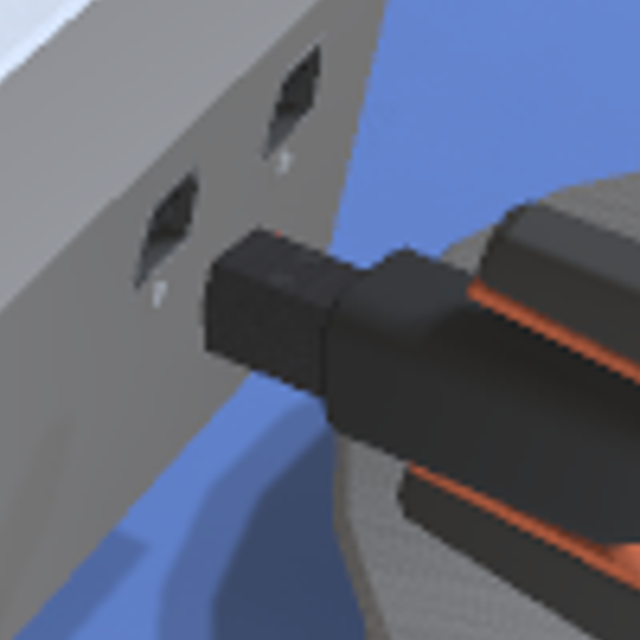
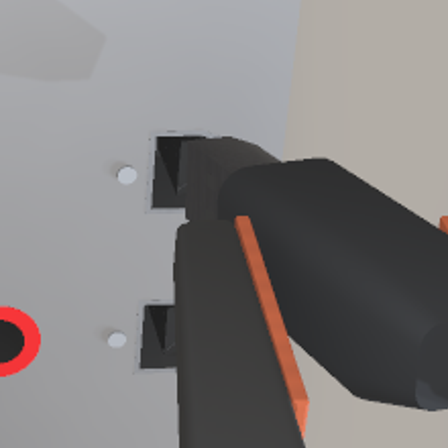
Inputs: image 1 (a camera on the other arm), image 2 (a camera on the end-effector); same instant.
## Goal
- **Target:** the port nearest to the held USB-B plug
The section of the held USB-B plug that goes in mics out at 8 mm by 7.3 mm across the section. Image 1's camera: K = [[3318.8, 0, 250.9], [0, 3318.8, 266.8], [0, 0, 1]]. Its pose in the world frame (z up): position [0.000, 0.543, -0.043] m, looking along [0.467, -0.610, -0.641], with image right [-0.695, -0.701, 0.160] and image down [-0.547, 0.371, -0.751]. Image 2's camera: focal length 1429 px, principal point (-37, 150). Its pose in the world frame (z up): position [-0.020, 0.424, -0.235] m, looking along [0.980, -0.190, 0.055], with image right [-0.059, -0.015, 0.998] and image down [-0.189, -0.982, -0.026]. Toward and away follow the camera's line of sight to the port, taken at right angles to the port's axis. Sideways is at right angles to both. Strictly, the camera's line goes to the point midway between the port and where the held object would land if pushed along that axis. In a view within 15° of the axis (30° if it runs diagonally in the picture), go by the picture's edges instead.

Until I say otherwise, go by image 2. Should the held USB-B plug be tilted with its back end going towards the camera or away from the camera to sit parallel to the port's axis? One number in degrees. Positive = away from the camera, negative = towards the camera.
2

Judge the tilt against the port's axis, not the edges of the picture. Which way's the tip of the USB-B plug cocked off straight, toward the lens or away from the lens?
Away

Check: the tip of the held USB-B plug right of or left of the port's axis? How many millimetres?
3 mm right

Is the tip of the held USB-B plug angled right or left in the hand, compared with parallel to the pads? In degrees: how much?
15 degrees left

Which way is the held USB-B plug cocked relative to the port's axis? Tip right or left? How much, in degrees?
14 degrees left

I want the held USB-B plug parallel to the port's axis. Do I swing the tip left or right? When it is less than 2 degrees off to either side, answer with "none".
Right

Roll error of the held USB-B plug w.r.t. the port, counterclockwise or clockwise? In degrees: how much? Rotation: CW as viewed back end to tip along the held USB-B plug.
0 degrees

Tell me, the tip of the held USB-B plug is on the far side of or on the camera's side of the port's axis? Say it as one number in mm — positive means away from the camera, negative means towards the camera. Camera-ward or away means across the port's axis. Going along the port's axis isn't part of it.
-3
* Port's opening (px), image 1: (168, 225)
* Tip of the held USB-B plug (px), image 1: (233, 283)
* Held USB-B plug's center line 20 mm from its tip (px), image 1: (457, 375)
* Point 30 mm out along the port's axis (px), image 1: (517, 396)
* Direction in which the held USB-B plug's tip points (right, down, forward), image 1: [-0.80, -0.32, 0.50]
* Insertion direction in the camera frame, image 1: [-0.86, -0.42, 0.28]
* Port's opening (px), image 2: (190, 172)
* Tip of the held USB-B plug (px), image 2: (219, 174)
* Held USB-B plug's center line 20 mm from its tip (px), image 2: (320, 251)
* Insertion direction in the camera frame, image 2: [-0.06, -0.46, 0.89]
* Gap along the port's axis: 8 mm
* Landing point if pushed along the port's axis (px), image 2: (203, 139)
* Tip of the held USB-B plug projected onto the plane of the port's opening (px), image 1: (145, 240)
